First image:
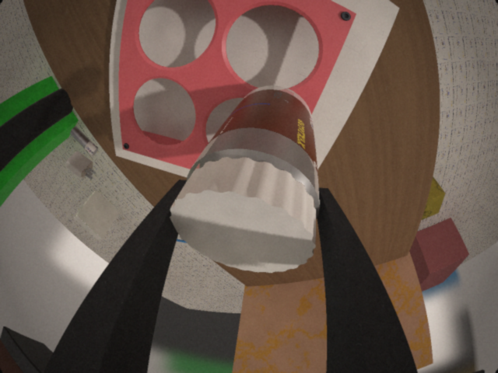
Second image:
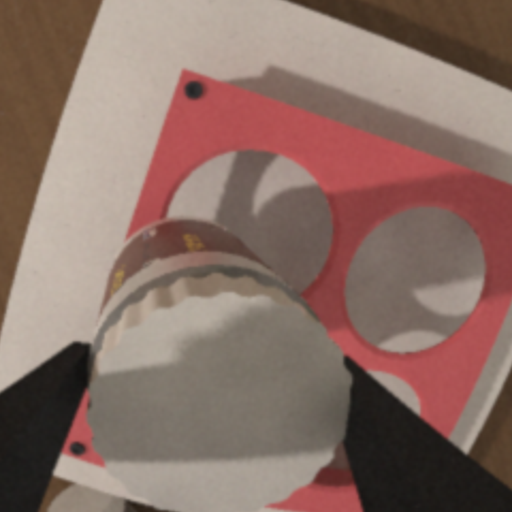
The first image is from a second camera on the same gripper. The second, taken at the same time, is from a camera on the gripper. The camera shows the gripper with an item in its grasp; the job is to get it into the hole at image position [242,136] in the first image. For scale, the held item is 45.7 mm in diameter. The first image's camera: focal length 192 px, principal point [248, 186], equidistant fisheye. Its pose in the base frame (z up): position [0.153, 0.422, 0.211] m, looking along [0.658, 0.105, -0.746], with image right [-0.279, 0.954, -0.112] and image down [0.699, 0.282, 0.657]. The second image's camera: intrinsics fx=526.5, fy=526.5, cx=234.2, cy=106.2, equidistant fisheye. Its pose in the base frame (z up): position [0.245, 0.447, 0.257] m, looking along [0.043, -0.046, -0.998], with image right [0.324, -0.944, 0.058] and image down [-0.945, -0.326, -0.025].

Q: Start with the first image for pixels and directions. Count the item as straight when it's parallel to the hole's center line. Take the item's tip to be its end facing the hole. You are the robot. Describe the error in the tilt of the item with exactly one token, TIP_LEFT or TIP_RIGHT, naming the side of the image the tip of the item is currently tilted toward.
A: TIP_RIGHT
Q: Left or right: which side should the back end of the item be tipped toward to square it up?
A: Right
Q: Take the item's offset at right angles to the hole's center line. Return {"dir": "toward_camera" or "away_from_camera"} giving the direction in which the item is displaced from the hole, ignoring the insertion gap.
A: {"dir": "toward_camera"}
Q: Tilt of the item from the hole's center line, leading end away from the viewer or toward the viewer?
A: Toward
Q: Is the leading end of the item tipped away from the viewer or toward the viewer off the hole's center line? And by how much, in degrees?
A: 4 degrees toward
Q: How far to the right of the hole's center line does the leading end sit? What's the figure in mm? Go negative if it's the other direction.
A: 18
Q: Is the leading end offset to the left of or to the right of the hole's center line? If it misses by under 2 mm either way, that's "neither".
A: Right
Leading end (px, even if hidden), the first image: [274, 120]
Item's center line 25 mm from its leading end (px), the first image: [268, 141]
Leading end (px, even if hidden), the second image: [183, 288]
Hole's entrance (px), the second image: [250, 235]
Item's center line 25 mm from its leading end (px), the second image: [191, 312]
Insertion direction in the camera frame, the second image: [-0.06, 0.03, 1.00]
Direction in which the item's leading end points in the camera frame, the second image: [-0.17, 0.08, 0.98]
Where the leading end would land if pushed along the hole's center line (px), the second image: [184, 280]
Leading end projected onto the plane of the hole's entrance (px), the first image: [274, 116]
